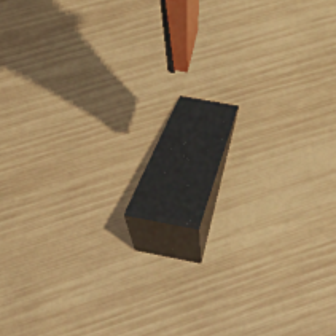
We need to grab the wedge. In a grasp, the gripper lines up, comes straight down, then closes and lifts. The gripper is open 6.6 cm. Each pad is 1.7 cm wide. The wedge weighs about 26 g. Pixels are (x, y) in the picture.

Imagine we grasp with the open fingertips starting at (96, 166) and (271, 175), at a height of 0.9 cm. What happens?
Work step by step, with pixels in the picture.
Way in: clear.
The fingers overlap it by 1.3 cm from their tips.
Width at the pads: 2.6 cm
Once gripped, the pads press on it head-on.
Weight: about 26 g
Center of mass: (182, 183), 0.6 cm horizontally from the middle of where it's gripped
The pads can hold that.
Answer: It's held firmly, and lifts cleanly.
